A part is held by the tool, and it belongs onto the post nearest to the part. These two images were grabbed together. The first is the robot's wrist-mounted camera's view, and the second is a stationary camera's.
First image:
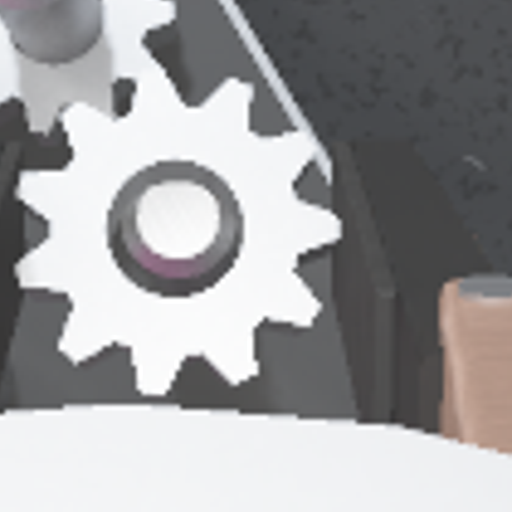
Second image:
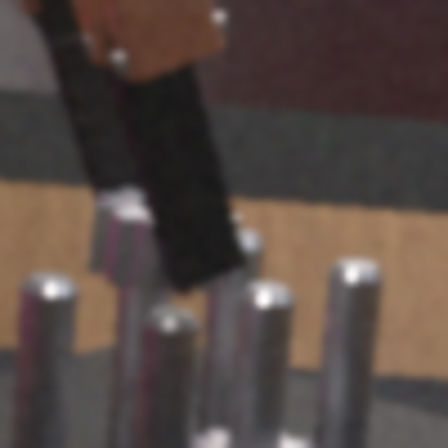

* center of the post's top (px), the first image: (177, 217)
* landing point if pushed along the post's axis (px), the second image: (156, 313)
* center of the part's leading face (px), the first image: (176, 246)
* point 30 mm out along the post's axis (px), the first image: (167, 187)
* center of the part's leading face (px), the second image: (159, 276)
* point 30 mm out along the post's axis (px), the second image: (183, 166)
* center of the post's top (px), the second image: (172, 313)
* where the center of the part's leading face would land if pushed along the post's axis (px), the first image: (178, 251)

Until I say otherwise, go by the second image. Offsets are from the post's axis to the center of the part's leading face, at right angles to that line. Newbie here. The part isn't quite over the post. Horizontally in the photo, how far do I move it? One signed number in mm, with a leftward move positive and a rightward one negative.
-3 mm

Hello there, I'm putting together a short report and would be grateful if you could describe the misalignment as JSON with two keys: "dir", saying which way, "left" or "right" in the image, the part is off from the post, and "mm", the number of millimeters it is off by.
{"dir": "left", "mm": 3}
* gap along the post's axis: 8 mm

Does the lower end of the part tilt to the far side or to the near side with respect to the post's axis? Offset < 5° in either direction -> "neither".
neither

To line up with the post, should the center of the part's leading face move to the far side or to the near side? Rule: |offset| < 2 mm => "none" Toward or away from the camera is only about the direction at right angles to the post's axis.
none

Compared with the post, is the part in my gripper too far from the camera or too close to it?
It's too close to the camera.
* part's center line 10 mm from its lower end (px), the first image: (175, 233)

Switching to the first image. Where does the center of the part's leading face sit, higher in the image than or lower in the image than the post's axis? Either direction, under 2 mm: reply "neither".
lower

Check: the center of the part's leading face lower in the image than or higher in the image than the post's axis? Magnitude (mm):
lower, 3 mm

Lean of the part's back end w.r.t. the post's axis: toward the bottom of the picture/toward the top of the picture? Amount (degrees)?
up, 3°
